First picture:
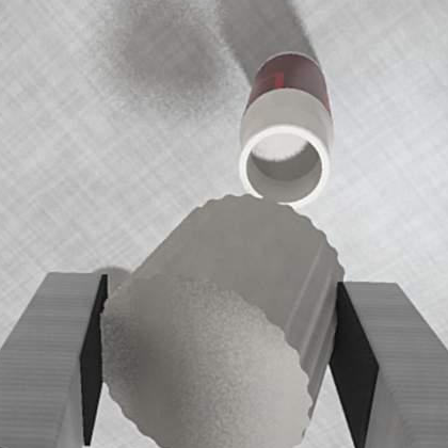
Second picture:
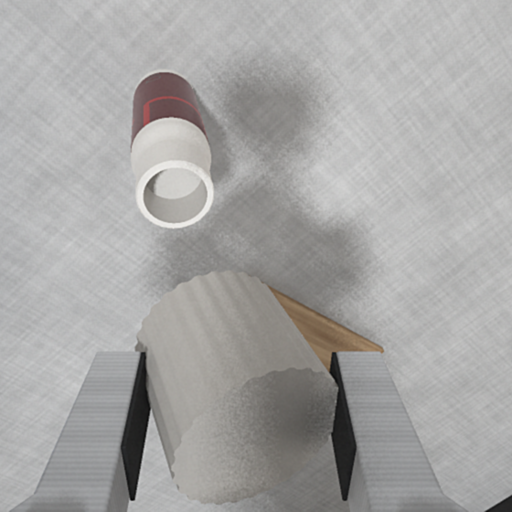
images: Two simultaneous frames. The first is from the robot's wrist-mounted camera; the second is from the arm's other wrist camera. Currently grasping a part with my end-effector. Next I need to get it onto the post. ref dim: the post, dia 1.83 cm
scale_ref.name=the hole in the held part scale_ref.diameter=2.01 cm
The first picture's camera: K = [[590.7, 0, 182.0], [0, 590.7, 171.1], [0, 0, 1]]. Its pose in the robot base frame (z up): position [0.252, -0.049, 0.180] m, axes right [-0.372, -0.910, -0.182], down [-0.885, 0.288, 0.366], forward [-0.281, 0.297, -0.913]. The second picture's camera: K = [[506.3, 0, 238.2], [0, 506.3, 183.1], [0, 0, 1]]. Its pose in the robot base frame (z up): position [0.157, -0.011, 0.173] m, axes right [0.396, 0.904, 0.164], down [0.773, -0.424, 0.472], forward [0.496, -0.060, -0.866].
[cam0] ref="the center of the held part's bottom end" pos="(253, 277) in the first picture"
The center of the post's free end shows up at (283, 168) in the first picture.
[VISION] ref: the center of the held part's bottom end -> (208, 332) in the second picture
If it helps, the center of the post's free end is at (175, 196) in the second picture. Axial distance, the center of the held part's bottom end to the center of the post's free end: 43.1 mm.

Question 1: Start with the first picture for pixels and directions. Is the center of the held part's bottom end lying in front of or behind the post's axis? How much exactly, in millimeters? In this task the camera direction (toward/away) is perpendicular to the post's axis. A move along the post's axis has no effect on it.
1.0 mm in front
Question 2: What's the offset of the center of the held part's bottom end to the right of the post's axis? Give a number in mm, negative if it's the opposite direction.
-2.9
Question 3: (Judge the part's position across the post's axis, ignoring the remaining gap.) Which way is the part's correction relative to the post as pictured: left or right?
Right
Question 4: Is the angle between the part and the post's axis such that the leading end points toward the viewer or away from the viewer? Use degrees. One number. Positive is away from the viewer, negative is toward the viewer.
-1
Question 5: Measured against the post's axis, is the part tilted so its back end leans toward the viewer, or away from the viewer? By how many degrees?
1° away
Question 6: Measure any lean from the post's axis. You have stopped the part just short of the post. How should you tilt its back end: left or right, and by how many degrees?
Right, 13°
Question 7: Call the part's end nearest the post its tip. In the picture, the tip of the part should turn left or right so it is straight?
left
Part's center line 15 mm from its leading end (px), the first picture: (213, 345)
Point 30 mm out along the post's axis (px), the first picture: (278, 240)
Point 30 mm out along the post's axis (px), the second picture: (184, 277)
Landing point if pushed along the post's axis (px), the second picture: (188, 199)
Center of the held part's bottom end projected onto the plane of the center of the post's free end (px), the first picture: (269, 162)
